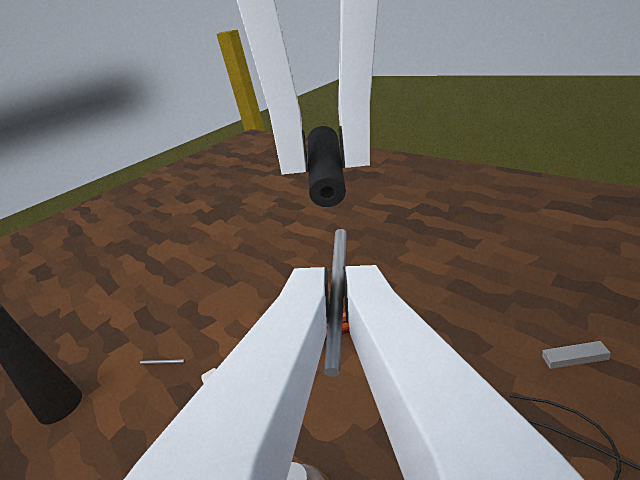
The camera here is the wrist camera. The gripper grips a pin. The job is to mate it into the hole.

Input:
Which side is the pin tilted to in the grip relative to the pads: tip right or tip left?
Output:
right
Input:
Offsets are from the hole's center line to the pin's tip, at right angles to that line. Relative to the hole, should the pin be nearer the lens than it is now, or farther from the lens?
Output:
Nearer
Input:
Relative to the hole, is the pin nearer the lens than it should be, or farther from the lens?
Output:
Farther
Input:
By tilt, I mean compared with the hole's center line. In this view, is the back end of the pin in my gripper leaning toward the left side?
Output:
Yes
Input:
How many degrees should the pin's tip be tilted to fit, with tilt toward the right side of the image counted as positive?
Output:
-7°
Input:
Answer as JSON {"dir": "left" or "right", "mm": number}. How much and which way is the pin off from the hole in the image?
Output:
{"dir": "right", "mm": 3.5}
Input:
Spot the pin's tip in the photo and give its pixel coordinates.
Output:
[340, 233]
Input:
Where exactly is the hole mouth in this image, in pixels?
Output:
[327, 192]
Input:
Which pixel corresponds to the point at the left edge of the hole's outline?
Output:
[320, 193]
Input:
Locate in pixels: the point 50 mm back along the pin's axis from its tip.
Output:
[333, 354]
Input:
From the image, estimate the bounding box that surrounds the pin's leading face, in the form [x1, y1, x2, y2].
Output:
[335, 228, 346, 237]
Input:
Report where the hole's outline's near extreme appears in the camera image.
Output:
[326, 187]
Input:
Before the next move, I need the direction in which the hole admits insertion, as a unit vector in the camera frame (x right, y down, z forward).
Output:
[-0.04, -0.66, 0.75]
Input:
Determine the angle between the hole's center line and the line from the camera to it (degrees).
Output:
35°
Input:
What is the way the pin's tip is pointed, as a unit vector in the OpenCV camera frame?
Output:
[0.08, -0.67, 0.74]
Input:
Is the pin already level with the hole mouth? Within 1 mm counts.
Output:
no
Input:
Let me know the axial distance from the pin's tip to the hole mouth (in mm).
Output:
21.3 mm
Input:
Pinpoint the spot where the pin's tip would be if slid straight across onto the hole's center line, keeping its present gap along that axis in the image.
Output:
[330, 227]
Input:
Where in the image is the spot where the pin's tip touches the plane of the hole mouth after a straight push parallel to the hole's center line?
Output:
[336, 198]
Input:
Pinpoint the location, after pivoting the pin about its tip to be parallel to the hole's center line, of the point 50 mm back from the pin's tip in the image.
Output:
[354, 353]
